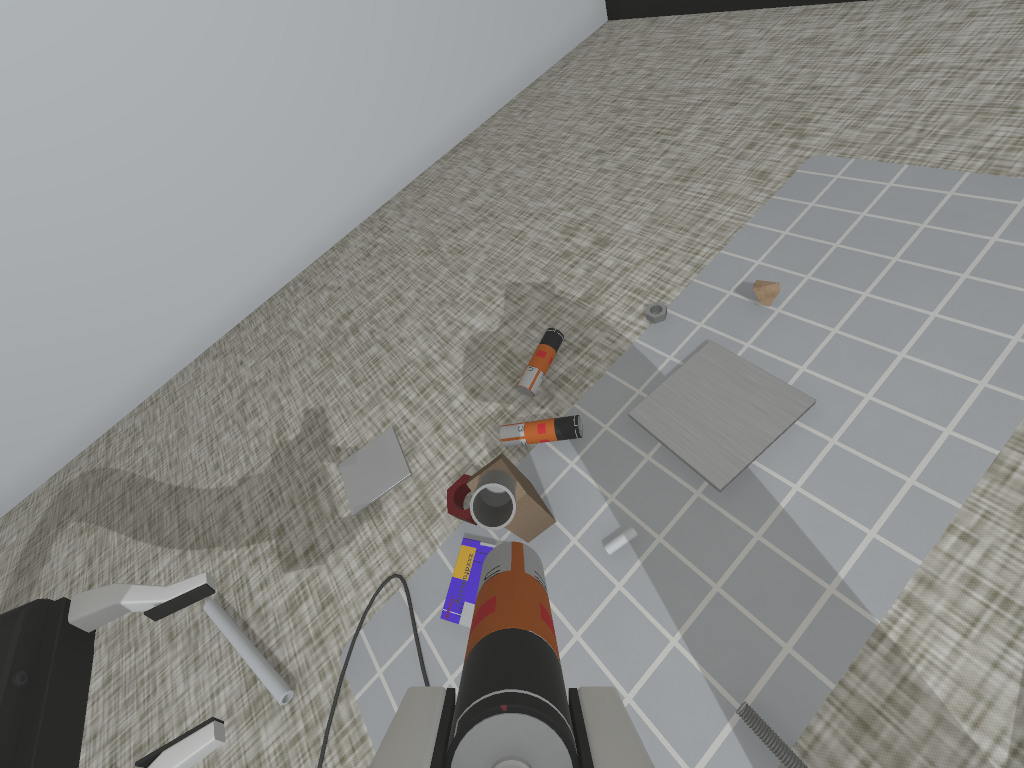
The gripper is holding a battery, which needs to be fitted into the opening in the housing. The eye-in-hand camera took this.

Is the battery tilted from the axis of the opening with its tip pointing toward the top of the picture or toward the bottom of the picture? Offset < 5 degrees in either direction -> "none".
none
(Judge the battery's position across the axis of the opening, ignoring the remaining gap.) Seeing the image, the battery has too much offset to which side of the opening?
The right
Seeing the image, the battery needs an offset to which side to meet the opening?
The left
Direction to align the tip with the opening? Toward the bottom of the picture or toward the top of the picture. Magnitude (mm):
0.3 mm down
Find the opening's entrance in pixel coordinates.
(492, 506)
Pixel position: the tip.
(512, 572)
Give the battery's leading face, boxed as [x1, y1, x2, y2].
[481, 541, 543, 604]
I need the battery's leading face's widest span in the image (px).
63
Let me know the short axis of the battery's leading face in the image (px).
61
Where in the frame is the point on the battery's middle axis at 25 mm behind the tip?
(512, 617)
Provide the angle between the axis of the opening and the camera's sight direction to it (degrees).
14.4
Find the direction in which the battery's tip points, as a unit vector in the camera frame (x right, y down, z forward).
[0.00, 0.05, 1.00]
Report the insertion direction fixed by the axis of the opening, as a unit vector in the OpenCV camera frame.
[0.00, 0.05, 1.00]
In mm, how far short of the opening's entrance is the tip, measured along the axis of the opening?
Hard to tell when looking along the axis: roughly 70 to 91 mm. A side view would help.
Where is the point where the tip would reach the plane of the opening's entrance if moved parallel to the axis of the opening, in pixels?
(512, 506)
